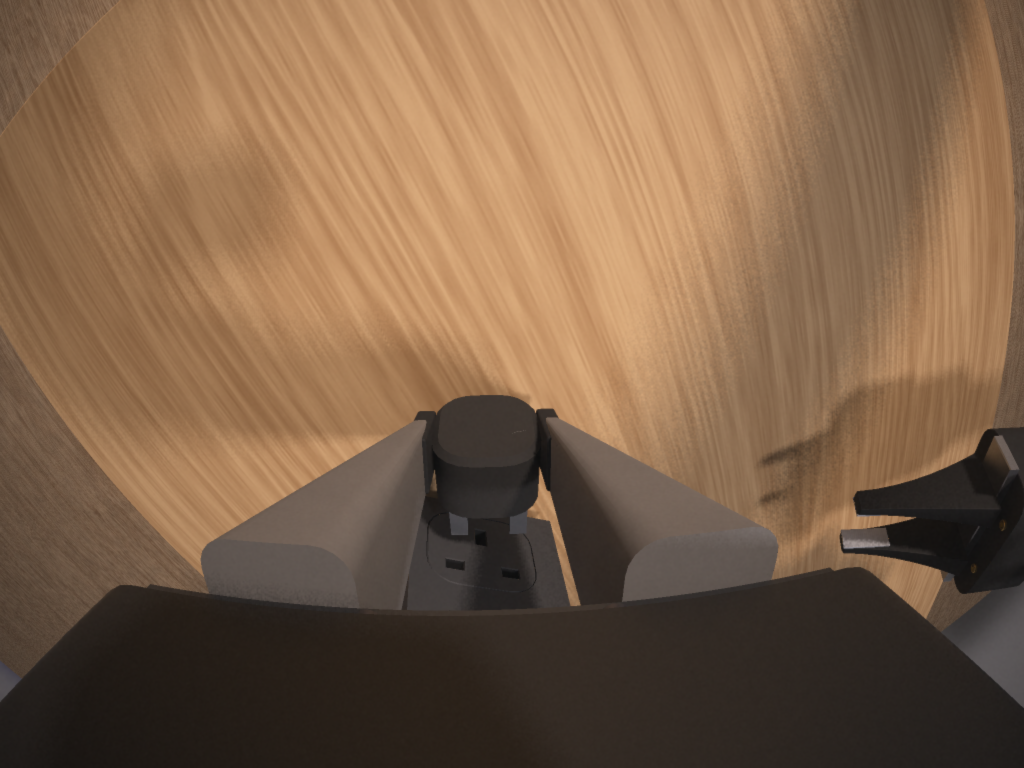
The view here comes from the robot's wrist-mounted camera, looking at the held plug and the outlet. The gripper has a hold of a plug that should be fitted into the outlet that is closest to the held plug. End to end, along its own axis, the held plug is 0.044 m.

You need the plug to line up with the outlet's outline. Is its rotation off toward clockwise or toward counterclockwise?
It's off toward clockwise.
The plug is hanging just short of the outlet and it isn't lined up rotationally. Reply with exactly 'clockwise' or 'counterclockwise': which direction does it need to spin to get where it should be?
counterclockwise
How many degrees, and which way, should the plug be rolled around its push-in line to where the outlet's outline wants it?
3° counterclockwise.
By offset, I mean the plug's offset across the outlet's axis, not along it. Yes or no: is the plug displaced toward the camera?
No
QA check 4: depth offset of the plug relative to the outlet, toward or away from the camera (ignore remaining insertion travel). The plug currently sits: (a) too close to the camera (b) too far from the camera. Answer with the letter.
b
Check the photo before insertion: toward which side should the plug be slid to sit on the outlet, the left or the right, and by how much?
The right, 3.6 mm
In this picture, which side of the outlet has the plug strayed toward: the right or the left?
It has strayed toward the left.
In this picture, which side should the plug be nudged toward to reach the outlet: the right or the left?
It should be nudged toward the right.
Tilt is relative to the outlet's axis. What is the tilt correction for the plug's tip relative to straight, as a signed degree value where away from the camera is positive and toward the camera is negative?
-9°
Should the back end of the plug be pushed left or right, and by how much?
Right, 17°
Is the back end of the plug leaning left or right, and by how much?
Left, 17°
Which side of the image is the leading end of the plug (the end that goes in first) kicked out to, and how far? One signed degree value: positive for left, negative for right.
-17°
